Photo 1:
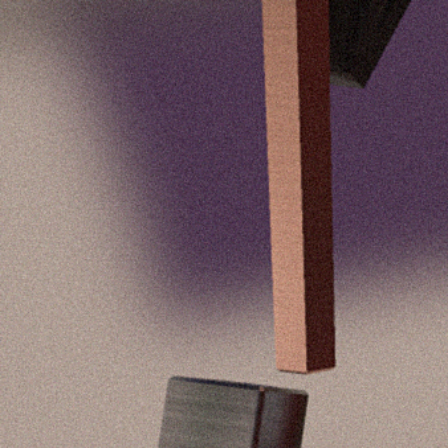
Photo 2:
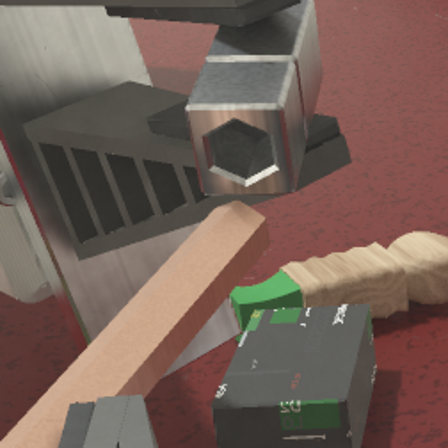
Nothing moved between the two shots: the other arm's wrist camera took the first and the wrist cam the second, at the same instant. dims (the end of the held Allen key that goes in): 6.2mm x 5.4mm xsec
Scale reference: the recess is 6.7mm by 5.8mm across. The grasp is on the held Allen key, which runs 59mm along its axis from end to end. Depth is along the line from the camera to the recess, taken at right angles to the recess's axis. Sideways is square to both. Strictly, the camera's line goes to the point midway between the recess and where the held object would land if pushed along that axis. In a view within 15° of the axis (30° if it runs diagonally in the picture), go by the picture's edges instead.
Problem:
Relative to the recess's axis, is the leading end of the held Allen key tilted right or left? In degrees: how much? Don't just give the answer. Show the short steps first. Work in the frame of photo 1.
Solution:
Leading end at (306, 367)
30 mm back along its center line: (296, 45)
If it were straight, that would be at (349, 70)
The difference has a component of 55.8 px left
At about 11.38 px/mm, that's 55.8 / 11.38 = 4.9 mm
Its rear end leans asin(4.9 / 30) = 9° that way, so its leading end points right
Answer: right, 9°

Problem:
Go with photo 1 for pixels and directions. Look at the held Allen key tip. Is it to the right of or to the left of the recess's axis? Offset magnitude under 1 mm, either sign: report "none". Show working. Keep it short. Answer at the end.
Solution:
Leading end at (306, 367), recess at (241, 383)
Gap along the axis ≈ 2.4 mm
Pushed straight in, it lands at (302, 390)
Its miss has a component of 61.4 px right
Scale that way ≈ 10.92 px/mm
Offset = 61.4 / 10.92 = 5.6 mm
Answer: right

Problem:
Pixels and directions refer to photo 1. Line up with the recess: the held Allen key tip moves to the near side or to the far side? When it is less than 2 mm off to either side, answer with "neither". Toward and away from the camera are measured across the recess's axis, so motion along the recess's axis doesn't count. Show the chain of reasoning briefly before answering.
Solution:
Photo 1: leading end at (306, 367), recess at (241, 383)
Photo 2: leading end at (244, 224), recess at (240, 152)
Let g be the gap along the axis, d the offset away from photo 1's camera, and s the offset to the right in photo 1
s ≈ 5.6 mm
In photo 1 it looks 2.3 mm out along the axis: 1.0 g + 0.02 d = 2.3
In photo 2 it looks 6.4 mm out along the axis: 0.57 g - 0.66 d + 0.5 s = 6.4
Solving: g = 2.4 mm, d = -3.4 mm
Answer: far side

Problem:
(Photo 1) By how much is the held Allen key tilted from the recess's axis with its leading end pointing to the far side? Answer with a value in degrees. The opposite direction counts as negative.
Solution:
16
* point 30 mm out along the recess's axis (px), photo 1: (285, 89)
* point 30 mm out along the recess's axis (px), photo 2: (169, 371)
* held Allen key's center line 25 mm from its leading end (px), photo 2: (93, 398)
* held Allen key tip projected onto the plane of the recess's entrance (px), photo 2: (249, 210)
